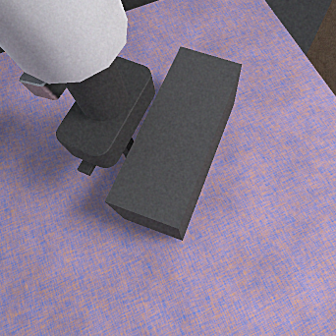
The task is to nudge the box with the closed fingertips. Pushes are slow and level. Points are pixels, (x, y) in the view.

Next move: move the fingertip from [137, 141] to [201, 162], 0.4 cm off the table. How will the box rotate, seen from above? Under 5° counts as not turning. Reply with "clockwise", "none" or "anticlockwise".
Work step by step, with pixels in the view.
In the view, it goes mostly right.
The center of mass is at [181, 143]. Projected to the push's height, it's at [183, 156].
The push's line passes through the center of mass.
Pushing right, through the center of mass, slides it with almost no turn.
Answer: none
